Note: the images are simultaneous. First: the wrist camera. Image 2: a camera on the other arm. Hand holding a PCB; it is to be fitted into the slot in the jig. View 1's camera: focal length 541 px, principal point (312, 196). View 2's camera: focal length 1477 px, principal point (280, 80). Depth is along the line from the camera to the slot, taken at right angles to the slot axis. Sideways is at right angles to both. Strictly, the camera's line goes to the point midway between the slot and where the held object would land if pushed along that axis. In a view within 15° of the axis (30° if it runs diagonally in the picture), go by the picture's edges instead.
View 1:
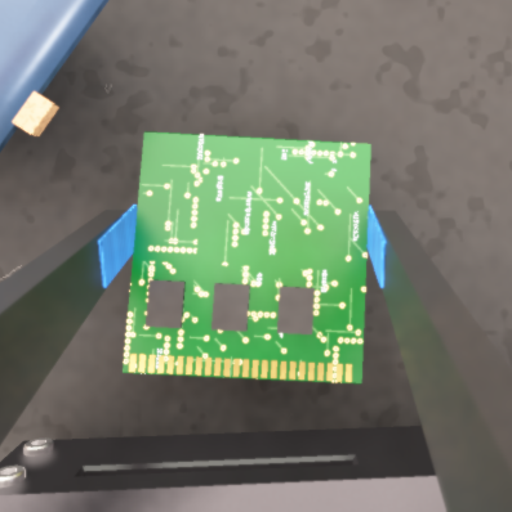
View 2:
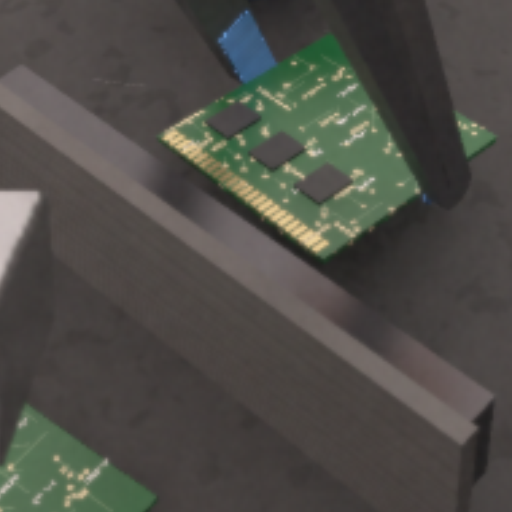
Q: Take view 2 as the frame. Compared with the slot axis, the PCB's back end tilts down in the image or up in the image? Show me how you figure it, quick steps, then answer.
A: Leading end at (236, 197)
30 mm back along its center line: (339, 131)
If it were straight, that would be at (332, 118)
The difference has a component of 13.7 px down in the image
At about 4.62 px/mm, that's 13.7 / 4.62 = 3.0 mm
Its back end leans asin(3.0 / 30) = 6° that way, so its leading end points up in the image
Final answer: down
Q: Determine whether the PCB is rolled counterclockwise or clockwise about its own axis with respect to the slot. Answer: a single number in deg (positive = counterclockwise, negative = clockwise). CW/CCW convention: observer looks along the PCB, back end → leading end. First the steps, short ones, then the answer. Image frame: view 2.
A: Across its leading end, its midline runs from (159, 139) to (320, 260)
Matched to the slot, that would run from (158, 136) to (320, 264)
So it's rolled about 3° clockwise
Final answer: -3
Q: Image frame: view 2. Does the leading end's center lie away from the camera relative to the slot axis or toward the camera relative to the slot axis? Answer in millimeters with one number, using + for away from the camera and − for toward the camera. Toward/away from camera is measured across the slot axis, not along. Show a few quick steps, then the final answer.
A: View 2: leading end at (236, 197), slot at (170, 193)
View 1: leading end at (243, 377), slot at (220, 465)
Let g be the gap along the axis, d the offset away from view 2's camera, and s the offset downward in view 2
s ≈ 8.9 mm
In view 2 it looks 10.0 mm out along the axis: 0.91 g - 0.41 d + 0.01 s = 10.0
In view 1 it looks 16.5 mm out along the axis: 0.91 g + 0.36 d + 0.19 s = 16.5
Solving: g = 13.8 mm, d = 6.4 mm
Final answer: +6.4
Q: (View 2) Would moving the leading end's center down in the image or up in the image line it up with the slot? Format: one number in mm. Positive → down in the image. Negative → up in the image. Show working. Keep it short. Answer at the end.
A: Leading end at (236, 197), slot at (170, 193)
Gap along the axis ≈ 13.8 mm
Pushed straight in, it lands at (188, 236)
Its miss has a component of 44.4 px down in the image
Scale that way ≈ 5.01 px/mm
Offset = 44.4 / 5.01 = 8.9 mm
Final answer: -8.9
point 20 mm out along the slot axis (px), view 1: (219, 361)
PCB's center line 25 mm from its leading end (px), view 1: (250, 260)
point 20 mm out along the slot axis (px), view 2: (240, 138)
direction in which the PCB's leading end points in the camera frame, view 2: [-0.73, 0.44, -0.53]
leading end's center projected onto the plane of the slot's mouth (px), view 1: (243, 443)
